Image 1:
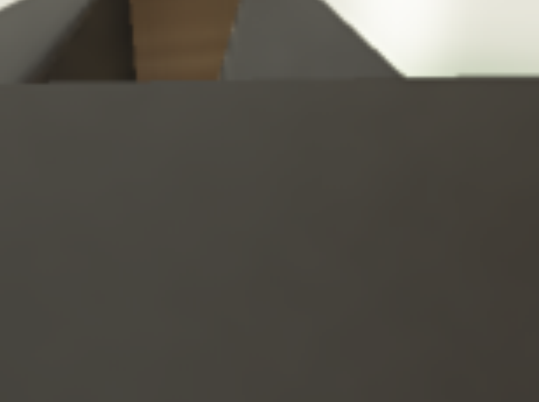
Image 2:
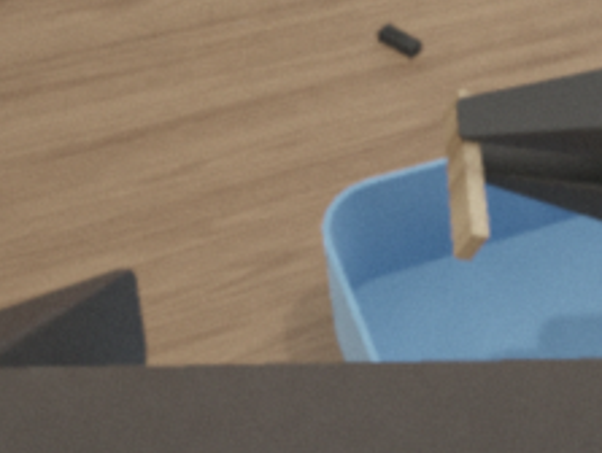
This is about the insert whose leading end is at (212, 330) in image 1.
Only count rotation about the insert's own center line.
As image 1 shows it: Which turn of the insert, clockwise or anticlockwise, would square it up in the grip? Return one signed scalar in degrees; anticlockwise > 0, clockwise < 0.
-12
